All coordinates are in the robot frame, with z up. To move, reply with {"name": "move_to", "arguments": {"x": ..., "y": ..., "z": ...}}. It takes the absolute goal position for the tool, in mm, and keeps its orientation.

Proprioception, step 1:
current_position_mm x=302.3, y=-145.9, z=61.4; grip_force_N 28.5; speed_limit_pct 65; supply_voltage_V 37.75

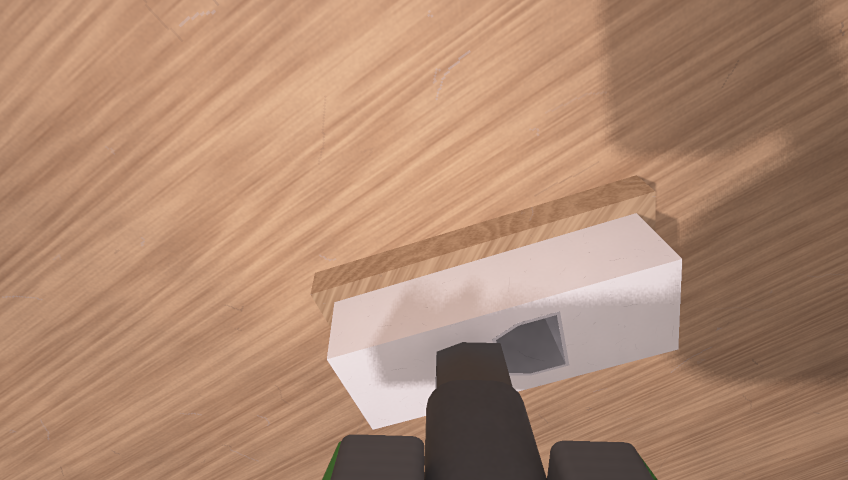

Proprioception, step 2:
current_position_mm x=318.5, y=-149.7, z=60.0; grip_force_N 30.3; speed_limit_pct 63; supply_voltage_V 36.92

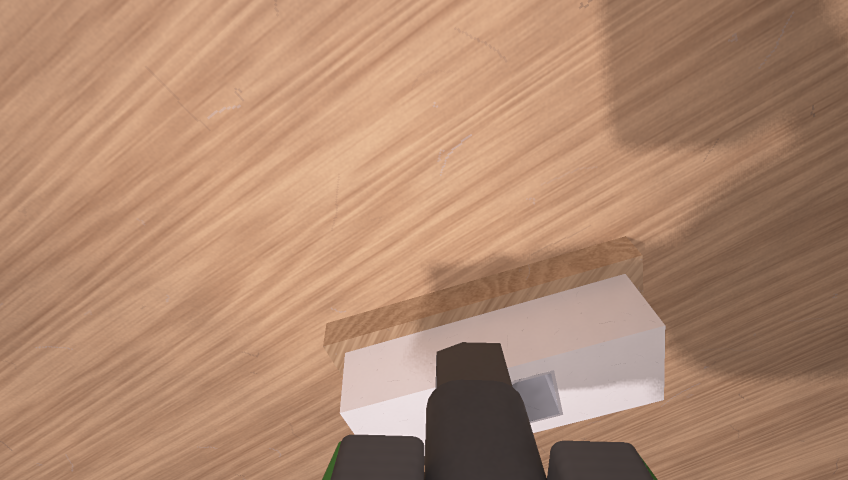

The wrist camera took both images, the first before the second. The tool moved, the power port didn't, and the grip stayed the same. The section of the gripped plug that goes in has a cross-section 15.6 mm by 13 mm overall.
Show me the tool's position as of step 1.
x=302.3, y=-145.9, z=61.4
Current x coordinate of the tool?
318.5 mm
